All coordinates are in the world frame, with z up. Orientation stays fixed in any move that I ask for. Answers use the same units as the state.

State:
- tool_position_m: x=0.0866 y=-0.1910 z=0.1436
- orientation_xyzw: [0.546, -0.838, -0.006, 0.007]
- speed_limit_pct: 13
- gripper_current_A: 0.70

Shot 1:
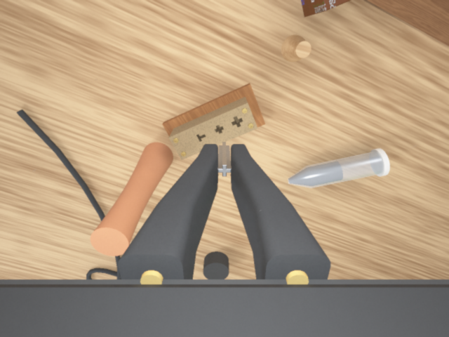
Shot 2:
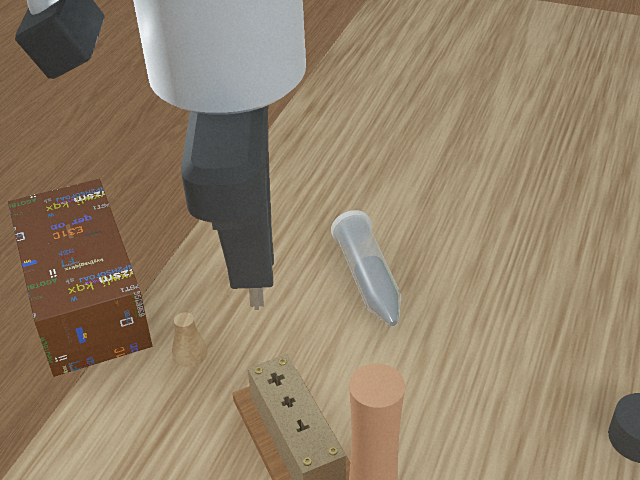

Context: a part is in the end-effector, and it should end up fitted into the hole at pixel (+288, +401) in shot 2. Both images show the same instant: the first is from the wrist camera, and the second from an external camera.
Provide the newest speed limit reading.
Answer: 13%

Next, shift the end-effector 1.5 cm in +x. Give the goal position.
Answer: x=0.1016 y=-0.1910 z=0.1436
